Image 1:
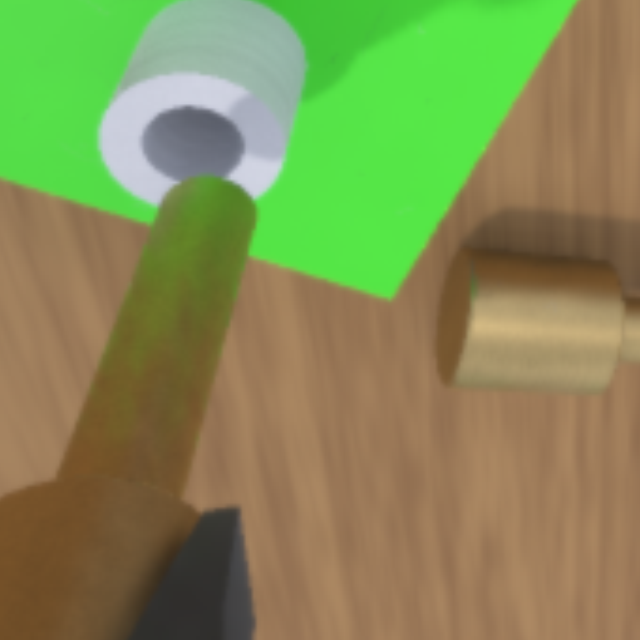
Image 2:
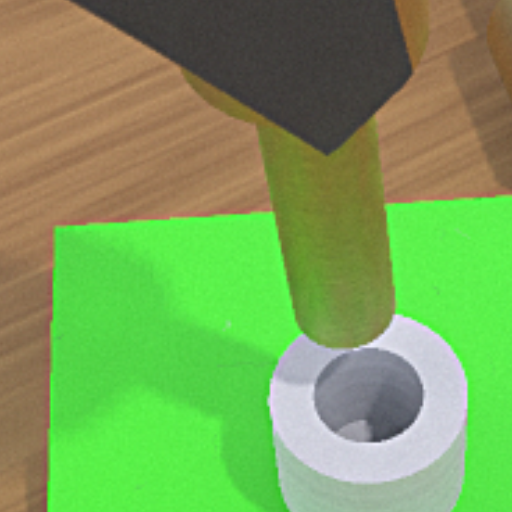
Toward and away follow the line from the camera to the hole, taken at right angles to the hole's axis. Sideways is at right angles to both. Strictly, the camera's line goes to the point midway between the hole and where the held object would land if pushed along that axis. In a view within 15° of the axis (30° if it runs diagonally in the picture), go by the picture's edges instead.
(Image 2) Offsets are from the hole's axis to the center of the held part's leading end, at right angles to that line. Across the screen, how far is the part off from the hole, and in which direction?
1.9 mm to the left
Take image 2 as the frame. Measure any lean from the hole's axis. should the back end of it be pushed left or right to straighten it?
right
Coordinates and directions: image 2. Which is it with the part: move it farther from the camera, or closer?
Move it closer to the camera, 3.5 mm.
